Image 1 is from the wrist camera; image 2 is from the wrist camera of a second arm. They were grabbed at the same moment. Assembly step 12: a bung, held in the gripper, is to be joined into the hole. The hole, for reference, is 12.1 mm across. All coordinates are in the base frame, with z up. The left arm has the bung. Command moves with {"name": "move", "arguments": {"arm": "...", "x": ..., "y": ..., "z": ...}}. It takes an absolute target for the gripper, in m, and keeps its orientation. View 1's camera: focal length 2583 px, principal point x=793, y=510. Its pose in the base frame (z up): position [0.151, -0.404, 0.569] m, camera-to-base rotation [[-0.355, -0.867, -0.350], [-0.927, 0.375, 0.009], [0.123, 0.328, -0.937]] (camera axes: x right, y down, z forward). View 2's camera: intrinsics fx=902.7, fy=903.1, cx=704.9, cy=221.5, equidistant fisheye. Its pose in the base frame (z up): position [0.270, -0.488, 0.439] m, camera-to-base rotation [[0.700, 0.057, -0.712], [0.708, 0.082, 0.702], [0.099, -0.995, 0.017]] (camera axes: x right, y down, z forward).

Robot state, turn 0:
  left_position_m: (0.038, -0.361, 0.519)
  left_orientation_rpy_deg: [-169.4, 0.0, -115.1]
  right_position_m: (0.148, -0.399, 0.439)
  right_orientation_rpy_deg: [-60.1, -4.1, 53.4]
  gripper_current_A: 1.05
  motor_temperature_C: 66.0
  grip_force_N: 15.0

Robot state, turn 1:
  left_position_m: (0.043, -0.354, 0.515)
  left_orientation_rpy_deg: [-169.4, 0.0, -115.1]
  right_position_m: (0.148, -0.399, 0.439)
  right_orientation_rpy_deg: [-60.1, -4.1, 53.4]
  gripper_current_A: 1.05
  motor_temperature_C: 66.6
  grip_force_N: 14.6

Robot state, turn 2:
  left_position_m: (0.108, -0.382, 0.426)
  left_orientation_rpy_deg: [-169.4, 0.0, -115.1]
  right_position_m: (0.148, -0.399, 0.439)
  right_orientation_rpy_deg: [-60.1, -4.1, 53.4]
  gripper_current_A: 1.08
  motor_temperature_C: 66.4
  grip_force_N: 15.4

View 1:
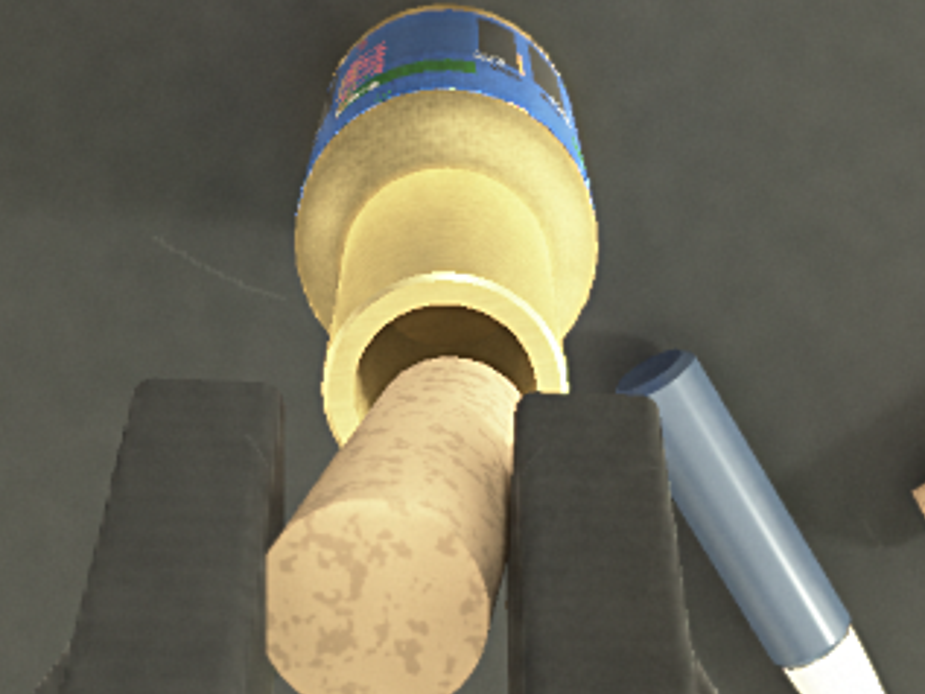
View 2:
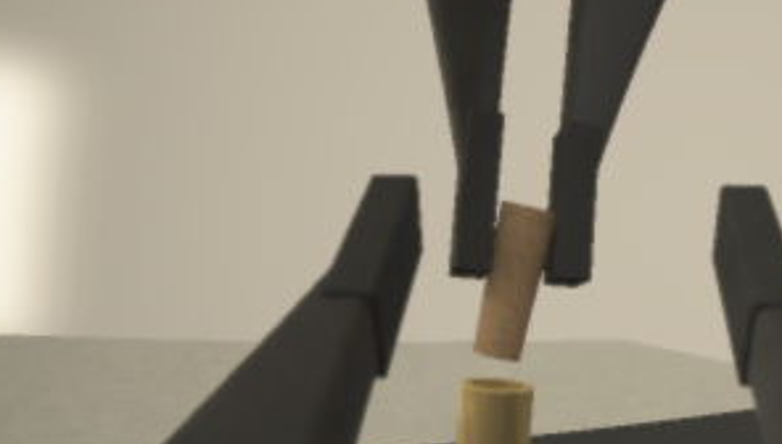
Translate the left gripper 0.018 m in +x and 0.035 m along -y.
{"name": "move", "arguments": {"arm": "left", "x": 0.126, "y": -0.417, "z": 0.426}}
